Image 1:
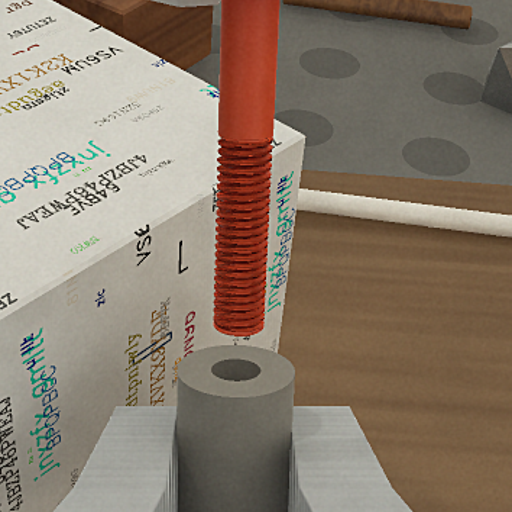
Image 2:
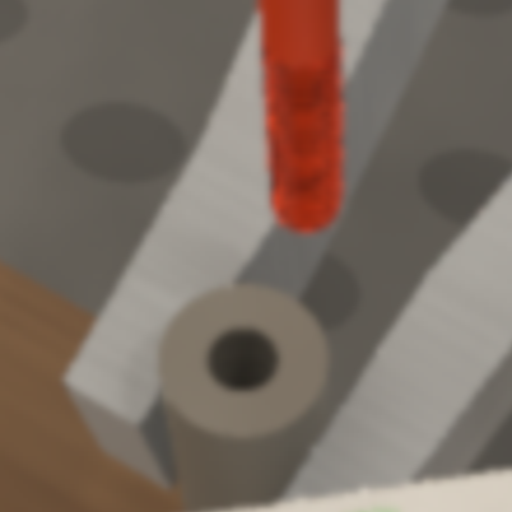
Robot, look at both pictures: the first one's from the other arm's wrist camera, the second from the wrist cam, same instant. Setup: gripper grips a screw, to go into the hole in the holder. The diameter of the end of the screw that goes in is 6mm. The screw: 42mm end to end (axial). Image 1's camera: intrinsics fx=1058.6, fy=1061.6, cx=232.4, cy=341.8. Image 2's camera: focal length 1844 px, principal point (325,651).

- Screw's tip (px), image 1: (238,326)
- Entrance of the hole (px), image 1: (235,369)
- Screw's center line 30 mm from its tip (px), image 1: (248,56)
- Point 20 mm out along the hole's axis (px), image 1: (239,218)
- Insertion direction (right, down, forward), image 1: [-0.02, 0.91, 0.42]
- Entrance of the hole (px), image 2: (242,359)
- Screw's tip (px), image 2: (306,204)
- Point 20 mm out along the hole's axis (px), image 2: (231,236)
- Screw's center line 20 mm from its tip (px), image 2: (301,51)
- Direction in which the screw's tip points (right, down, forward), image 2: [0.01, 0.33, 0.94]
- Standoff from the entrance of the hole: 10.7 mm
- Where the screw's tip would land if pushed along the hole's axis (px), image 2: (307,270)
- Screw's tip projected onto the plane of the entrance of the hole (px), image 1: (236,409)
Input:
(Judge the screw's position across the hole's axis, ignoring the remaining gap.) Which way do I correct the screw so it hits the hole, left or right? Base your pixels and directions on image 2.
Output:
left
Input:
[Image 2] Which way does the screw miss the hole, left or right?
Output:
right
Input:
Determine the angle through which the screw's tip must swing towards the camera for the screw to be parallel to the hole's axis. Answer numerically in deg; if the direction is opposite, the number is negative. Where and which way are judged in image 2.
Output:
0
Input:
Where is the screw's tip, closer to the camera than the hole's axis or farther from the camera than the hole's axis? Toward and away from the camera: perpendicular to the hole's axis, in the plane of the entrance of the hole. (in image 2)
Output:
Farther
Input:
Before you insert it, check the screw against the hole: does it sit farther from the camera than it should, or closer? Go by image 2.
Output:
Farther
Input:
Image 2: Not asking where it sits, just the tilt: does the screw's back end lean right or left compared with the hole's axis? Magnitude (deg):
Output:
0°
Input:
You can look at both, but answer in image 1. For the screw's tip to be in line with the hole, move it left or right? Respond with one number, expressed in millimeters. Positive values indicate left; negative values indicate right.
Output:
0.2
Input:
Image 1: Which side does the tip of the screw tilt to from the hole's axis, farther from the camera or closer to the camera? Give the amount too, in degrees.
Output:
0°
